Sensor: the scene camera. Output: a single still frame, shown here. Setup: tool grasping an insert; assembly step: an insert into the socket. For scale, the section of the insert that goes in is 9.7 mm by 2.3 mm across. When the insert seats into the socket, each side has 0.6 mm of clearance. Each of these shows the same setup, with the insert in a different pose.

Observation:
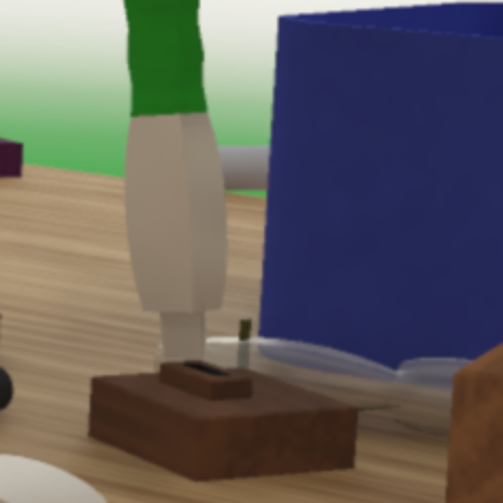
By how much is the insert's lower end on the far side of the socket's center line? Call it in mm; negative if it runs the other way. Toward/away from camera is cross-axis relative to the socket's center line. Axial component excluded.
4.6

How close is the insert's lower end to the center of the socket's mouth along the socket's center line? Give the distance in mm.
0.8 mm

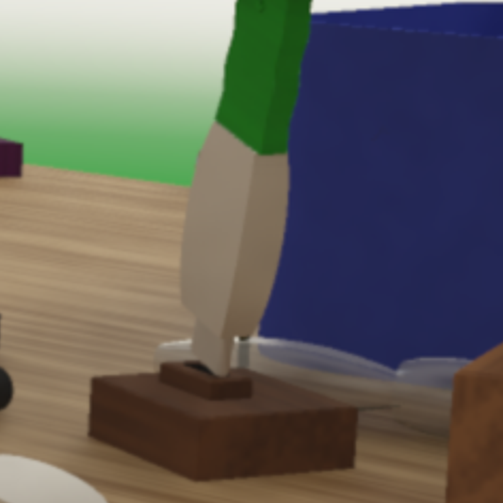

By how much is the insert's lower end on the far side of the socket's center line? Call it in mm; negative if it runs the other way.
-2.6

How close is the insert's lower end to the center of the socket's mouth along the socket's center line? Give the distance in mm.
1.7 mm

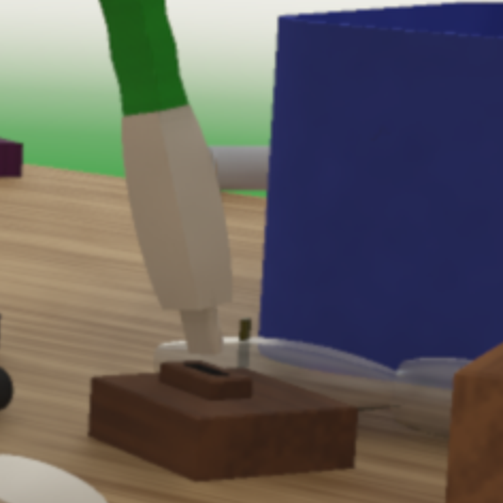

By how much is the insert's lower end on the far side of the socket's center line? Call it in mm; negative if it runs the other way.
-1.8

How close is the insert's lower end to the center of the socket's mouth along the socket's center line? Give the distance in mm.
3.0 mm
